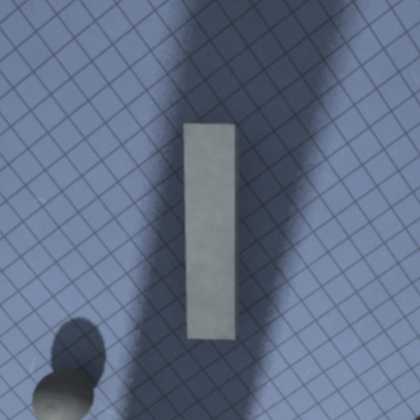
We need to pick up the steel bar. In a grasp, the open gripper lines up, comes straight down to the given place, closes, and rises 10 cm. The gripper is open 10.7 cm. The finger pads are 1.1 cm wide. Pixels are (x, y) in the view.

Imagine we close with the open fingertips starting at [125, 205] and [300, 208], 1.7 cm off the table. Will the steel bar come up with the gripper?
Yes
